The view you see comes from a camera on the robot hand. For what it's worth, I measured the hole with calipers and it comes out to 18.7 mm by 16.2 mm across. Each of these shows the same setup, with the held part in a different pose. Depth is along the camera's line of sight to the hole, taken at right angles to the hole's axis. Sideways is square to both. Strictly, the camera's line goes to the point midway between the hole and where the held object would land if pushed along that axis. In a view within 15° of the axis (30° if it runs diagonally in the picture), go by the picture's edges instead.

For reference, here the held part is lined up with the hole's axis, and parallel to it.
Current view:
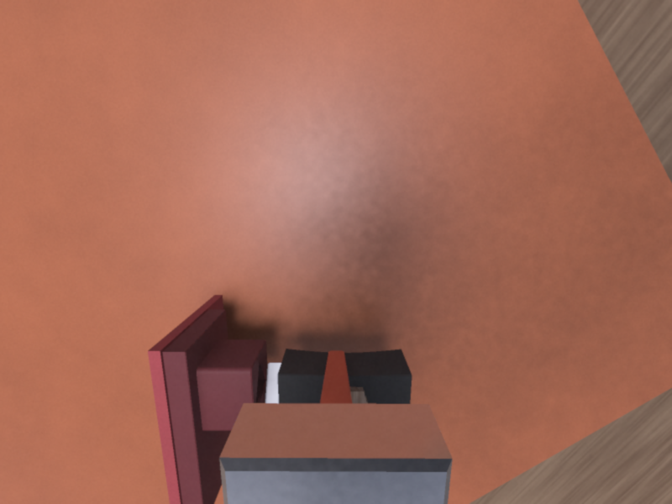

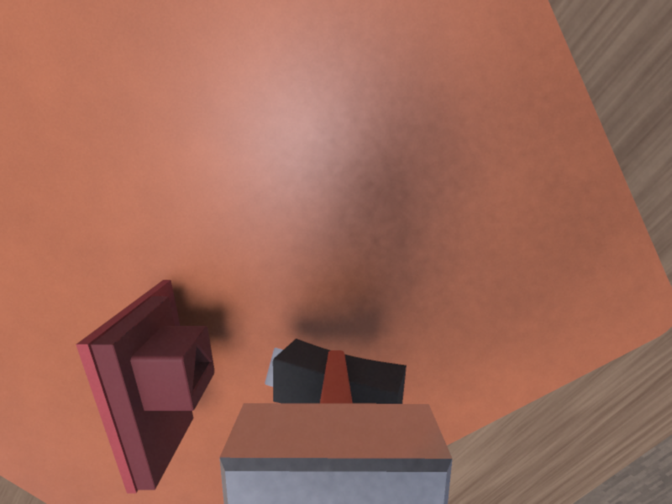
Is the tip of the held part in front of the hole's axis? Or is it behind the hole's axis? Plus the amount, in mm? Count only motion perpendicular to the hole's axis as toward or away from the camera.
behind, 3.1 mm
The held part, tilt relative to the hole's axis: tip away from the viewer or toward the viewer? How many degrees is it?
away, 17 deg
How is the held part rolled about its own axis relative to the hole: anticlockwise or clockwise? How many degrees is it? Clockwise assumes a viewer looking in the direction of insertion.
clockwise, 7 deg
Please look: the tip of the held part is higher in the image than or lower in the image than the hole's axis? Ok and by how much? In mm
higher, 0.5 mm
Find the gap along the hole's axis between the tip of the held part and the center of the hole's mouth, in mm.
30.8 mm

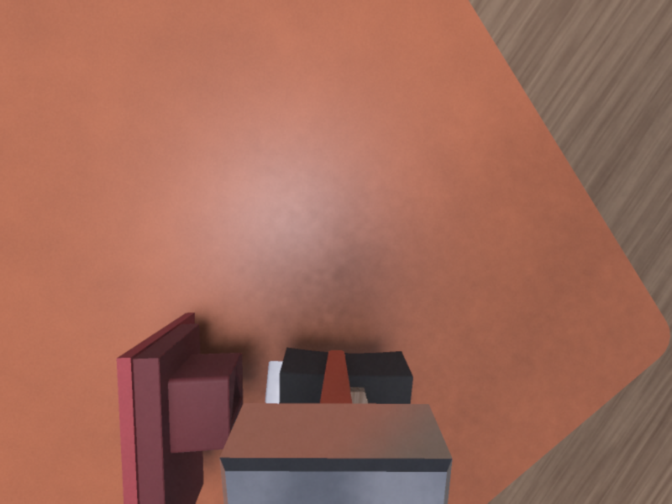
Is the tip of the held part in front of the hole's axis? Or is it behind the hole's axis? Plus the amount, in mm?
behind, 1.7 mm
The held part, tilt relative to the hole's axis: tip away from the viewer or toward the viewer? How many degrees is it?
away, 3 deg
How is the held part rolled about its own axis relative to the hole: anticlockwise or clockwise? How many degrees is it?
anticlockwise, 8 deg
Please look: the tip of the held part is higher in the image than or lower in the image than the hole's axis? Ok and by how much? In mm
higher, 5.1 mm
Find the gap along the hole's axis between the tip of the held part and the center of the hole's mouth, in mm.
11.7 mm

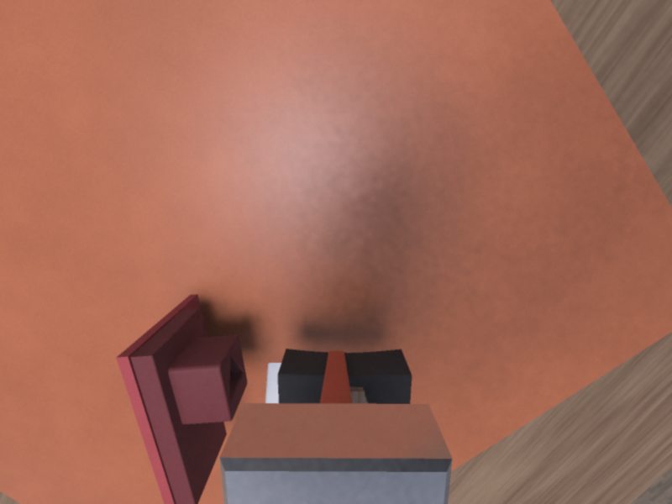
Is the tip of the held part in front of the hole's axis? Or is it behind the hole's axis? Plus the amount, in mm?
in front, 4.8 mm
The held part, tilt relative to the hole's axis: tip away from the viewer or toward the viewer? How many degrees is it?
toward, 3 deg
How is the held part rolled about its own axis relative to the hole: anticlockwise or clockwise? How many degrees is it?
clockwise, 4 deg
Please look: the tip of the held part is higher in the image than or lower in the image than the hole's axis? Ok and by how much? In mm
lower, 3.4 mm
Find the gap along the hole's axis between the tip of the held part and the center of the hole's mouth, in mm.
15.8 mm

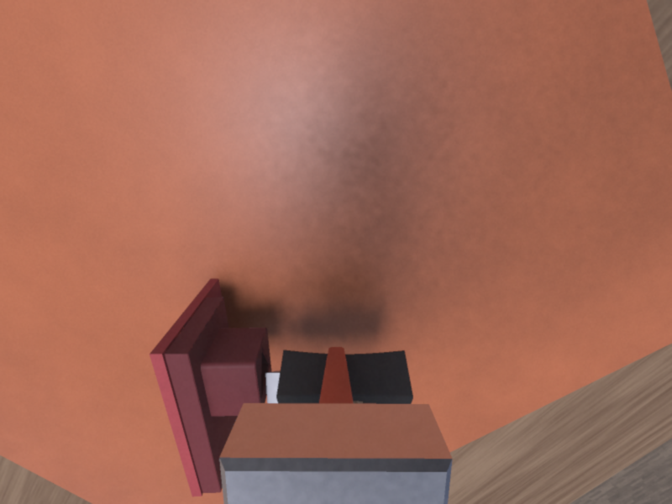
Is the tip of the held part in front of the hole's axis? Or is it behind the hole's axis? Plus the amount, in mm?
in front, 1.0 mm
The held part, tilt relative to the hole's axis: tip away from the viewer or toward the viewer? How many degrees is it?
away, 1 deg
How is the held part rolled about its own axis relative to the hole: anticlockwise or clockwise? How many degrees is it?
anticlockwise, 19 deg
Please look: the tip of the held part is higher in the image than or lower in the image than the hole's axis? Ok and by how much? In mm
lower, 5.4 mm
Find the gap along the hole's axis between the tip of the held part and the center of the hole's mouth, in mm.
2.3 mm

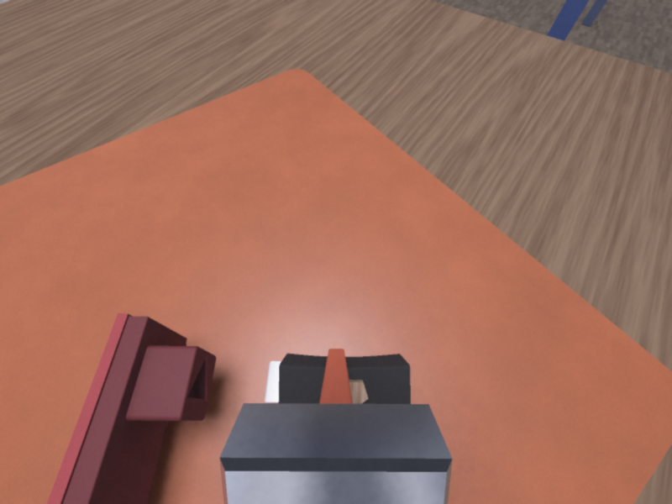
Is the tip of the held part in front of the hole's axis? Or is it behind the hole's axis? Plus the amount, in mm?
in front, 3.3 mm
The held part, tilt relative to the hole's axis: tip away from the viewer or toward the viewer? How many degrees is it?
0 deg
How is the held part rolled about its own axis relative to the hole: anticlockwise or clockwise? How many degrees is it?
anticlockwise, 24 deg
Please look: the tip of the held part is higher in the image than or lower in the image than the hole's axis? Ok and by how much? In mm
higher, 0.5 mm
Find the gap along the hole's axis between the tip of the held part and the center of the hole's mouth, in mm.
28.8 mm

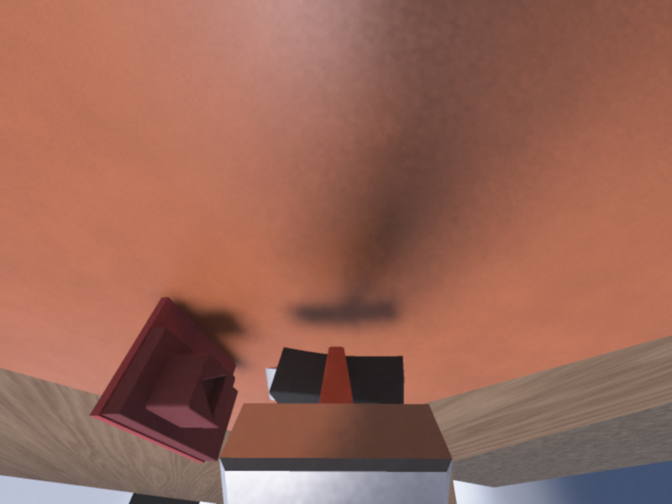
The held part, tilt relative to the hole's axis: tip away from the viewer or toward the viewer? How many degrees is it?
0 deg
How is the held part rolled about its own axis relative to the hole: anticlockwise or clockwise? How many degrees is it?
clockwise, 1 deg
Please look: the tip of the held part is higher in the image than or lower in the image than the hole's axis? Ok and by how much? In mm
higher, 5.0 mm
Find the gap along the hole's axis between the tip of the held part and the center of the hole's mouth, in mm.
27.7 mm

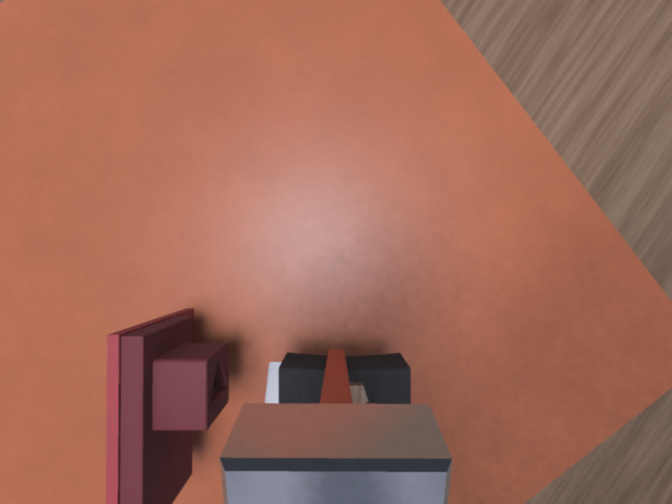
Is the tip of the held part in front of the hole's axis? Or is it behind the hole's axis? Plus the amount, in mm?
in front, 0.2 mm
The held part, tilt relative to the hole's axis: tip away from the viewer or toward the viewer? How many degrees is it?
0 deg
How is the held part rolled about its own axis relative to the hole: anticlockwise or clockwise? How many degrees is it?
0 deg
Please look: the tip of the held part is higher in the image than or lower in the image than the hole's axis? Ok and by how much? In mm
lower, 0.2 mm
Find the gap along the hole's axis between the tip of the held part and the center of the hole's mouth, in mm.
20.4 mm
